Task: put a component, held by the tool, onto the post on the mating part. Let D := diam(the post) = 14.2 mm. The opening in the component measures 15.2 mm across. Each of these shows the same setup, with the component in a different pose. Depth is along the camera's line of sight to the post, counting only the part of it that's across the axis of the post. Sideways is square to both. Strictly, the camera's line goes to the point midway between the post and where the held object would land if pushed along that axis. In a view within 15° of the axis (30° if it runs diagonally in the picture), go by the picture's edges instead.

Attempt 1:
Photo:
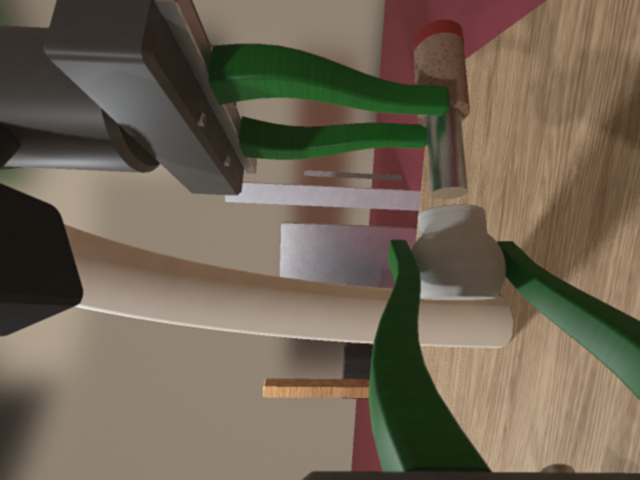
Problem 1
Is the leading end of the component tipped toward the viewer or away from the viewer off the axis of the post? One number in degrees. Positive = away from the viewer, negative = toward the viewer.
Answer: 0
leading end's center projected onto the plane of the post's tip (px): (449, 193)

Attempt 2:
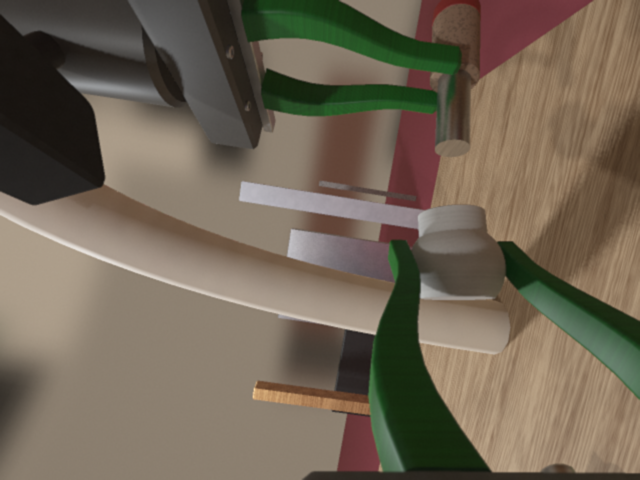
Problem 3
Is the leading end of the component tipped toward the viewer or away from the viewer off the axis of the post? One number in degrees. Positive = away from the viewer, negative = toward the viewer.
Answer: -4
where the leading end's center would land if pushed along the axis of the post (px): (452, 146)

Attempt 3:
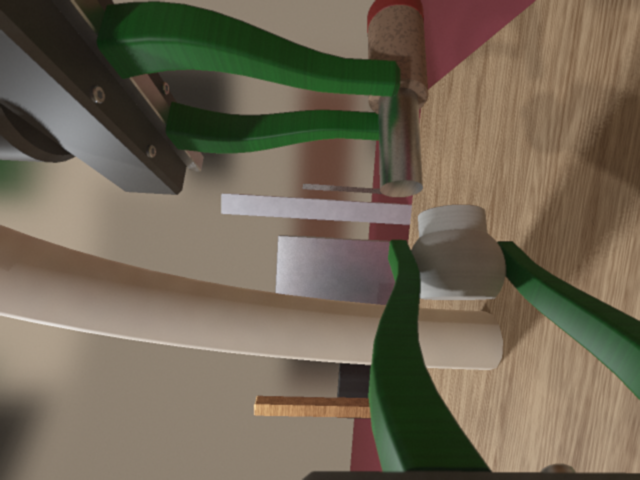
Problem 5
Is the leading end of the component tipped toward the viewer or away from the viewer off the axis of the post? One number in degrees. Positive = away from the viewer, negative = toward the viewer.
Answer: -2
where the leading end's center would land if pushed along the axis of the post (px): (450, 212)

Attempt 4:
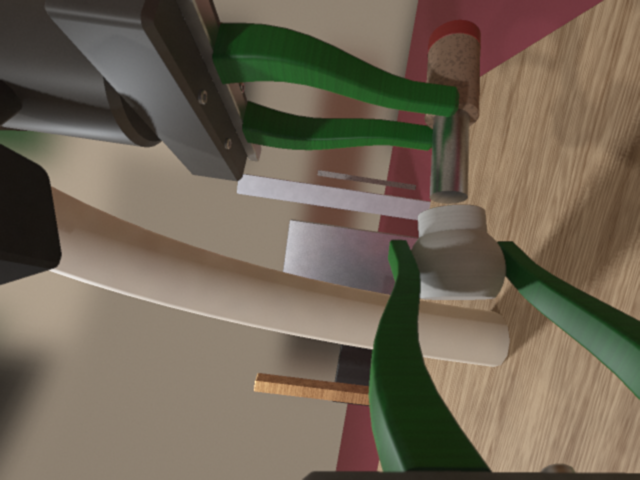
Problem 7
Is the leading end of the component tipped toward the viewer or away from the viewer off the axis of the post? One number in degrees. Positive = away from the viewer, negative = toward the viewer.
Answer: -2
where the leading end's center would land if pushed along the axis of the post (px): (451, 201)

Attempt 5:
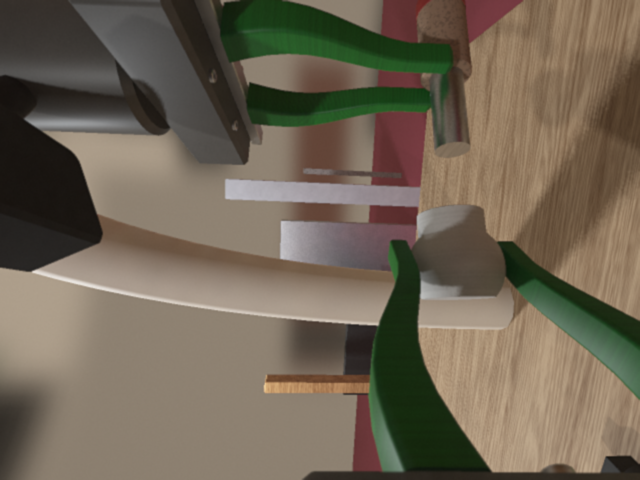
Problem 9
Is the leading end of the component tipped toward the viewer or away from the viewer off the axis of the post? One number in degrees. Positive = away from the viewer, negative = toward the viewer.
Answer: 0
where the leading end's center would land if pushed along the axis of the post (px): (444, 150)

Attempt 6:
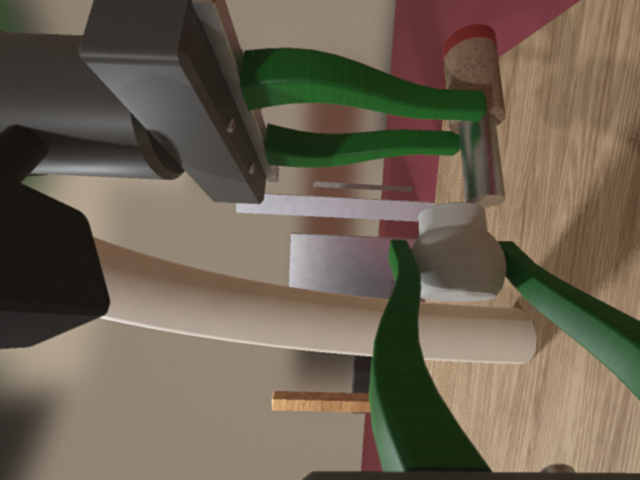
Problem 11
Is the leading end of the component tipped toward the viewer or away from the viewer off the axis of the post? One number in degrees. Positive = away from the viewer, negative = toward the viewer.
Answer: 3
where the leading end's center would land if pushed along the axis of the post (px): (450, 206)

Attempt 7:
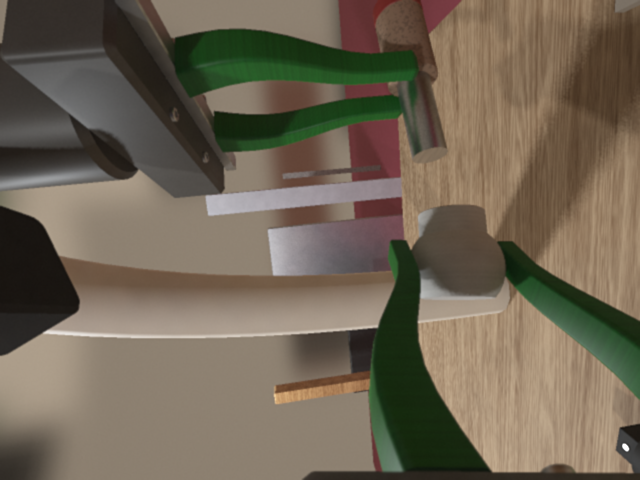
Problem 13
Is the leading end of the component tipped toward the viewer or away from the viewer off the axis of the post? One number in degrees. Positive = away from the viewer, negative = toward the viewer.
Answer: 3
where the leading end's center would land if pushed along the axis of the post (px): (437, 156)

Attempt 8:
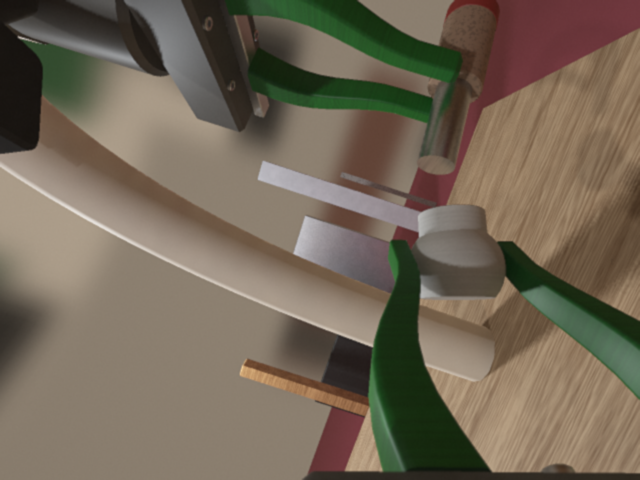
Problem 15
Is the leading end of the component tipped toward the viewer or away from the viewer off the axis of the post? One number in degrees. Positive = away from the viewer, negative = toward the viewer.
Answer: -5
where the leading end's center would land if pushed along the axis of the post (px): (457, 183)
